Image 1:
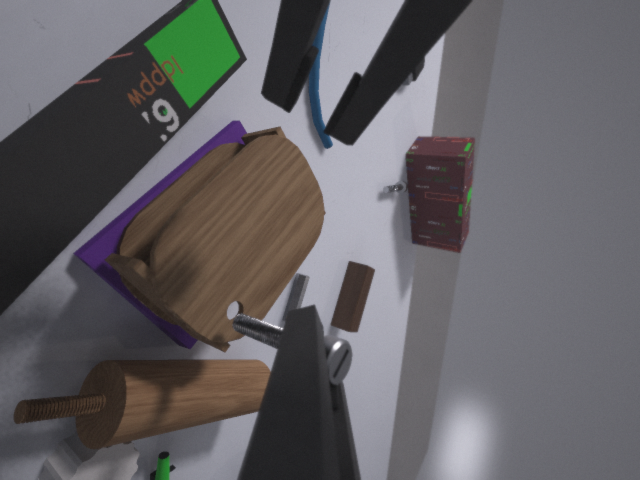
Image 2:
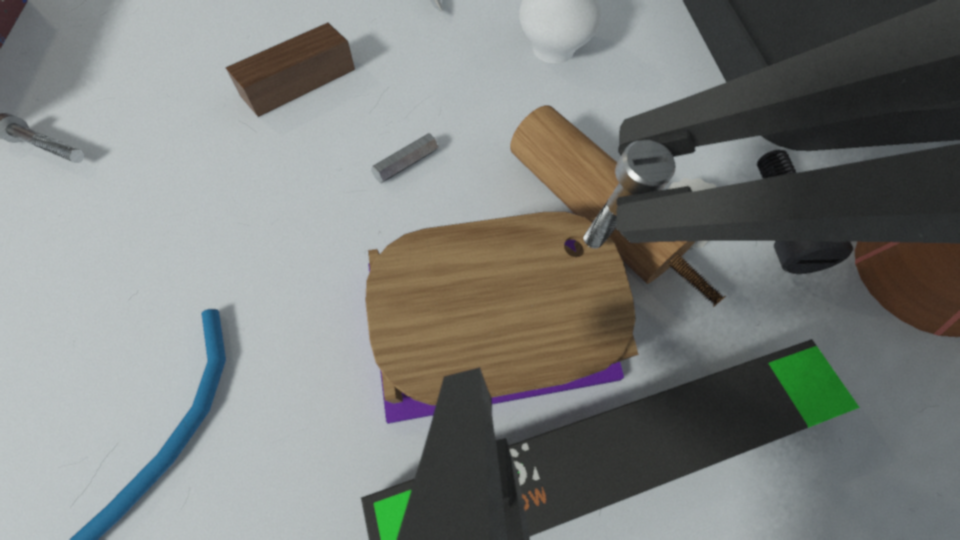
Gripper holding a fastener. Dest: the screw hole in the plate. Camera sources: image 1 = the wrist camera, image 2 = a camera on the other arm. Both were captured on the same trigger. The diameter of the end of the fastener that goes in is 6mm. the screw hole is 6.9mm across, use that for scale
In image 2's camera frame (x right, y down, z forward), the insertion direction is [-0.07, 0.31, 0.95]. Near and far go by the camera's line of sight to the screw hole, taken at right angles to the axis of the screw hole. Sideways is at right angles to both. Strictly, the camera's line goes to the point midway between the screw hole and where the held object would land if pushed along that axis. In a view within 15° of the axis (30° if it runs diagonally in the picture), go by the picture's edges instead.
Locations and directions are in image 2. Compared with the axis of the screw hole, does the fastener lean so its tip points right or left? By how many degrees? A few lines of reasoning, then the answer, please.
Tip at [593, 239]
30 mm back along its center line: [632, 185]
If it were straight, that would be at [632, 190]
The difference has a component of 0.7 px right
At about 4.26 px/mm, that's 0.7 / 4.26 = 0.2 mm
Its rear end leans asin(0.2 / 30) = 0° that way
=> 0°
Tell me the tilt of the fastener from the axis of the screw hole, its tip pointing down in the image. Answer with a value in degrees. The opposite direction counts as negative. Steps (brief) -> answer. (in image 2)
Tip at [593, 239]
30 mm back along its center line: [632, 185]
If it were straight, that would be at [632, 190]
The difference has a component of 5.0 px up in the image
At about 3.92 px/mm, that's 5.0 / 3.92 = 1.3 mm
Its rear end leans asin(1.3 / 30) = 2° that way, so its tip points down in the image
=> 2
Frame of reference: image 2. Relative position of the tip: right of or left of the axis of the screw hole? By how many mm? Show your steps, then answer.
Tip at [593, 239], screw hole at [575, 246]
Gap along the axis ≈ 6.6 mm
Pushed straight in, it lands at [587, 248]
Its miss has a component of 12.0 px right
Scale that way ≈ 3.24 px/mm
Offset = 12.0 / 3.24 = 3.7 mm
=> right, 3.7 mm
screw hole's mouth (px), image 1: [235, 311]
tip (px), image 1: [239, 322]
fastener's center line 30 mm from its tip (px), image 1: [310, 351]
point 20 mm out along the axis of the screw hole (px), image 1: [275, 324]
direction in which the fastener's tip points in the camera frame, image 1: [-0.78, -0.10, 0.62]
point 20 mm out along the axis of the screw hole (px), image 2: [594, 218]
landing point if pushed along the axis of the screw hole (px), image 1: [227, 317]
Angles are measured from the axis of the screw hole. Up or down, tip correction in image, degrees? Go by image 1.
Down 2°
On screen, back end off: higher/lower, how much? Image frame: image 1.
Lower, 2°
